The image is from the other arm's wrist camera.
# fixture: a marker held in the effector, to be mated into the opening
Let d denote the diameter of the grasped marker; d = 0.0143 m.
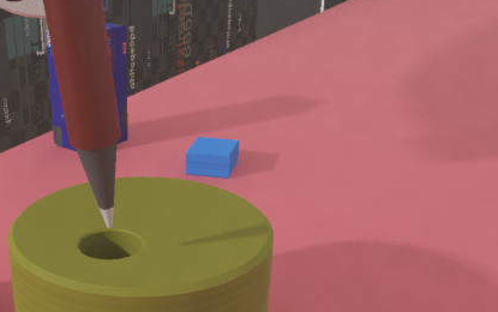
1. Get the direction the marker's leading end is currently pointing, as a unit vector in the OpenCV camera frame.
[0.15, 0.83, 0.54]
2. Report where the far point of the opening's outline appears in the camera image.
[109, 229]
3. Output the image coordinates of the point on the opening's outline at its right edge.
[142, 242]
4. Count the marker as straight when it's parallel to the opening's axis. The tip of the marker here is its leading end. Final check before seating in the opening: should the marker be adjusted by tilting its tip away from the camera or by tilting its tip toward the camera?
It should be adjusted by tilting its tip 5° toward the camera.
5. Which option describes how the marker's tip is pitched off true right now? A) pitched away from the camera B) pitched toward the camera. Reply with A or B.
A
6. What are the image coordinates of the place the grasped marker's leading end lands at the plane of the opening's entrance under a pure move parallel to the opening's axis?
[110, 258]
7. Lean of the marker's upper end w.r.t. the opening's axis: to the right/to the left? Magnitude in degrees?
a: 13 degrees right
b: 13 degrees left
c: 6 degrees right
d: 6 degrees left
d
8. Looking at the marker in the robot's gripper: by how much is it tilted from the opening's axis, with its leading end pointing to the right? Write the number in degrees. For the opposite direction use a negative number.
6
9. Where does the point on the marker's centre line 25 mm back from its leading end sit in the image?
[97, 150]
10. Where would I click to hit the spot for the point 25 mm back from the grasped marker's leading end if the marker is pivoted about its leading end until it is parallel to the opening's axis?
[107, 146]
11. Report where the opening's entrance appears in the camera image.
[110, 243]
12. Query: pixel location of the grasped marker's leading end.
[109, 226]
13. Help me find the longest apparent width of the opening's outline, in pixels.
64
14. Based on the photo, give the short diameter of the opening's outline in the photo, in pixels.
29
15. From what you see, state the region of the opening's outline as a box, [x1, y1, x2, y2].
[78, 229, 142, 258]
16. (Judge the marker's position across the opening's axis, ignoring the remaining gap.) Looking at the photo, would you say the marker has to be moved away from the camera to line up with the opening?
Yes
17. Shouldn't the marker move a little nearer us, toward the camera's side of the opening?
No
